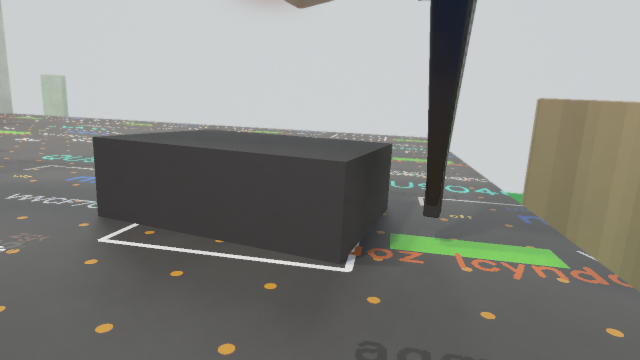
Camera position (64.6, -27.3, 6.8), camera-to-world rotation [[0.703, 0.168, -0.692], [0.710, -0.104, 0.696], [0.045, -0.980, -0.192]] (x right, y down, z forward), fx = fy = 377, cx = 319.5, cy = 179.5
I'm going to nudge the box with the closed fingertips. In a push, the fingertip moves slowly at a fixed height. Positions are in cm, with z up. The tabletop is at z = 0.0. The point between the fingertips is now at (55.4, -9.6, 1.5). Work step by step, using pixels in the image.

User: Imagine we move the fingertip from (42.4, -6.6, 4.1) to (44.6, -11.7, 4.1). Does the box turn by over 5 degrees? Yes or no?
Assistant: Center of mass: (256, 177)
Path: (307, 139) to (274, 145)
Looking along the push, its line passes 0.1 cm right of the center of mass.
That leaves almost no lever to turn it.
Answer: No
